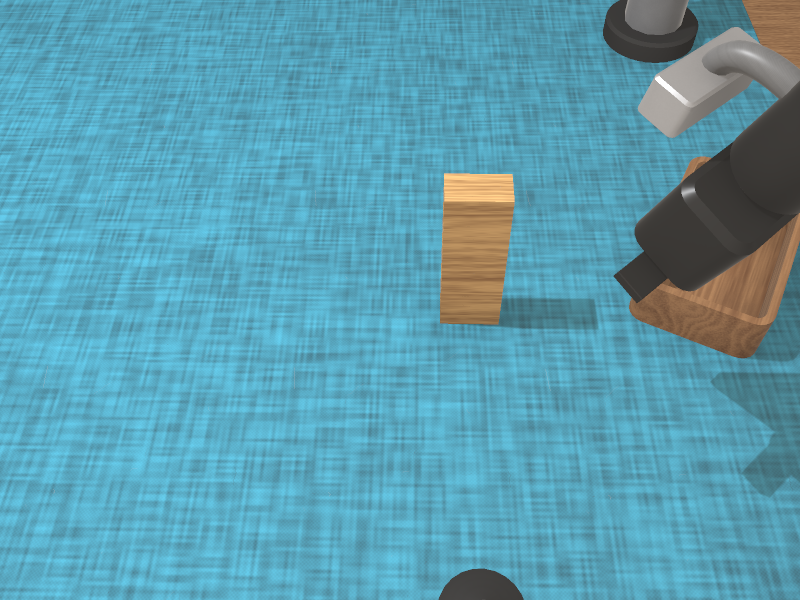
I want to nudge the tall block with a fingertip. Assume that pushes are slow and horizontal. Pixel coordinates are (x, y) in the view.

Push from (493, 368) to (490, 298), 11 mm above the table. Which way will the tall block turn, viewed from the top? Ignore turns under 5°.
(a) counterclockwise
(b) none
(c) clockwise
a
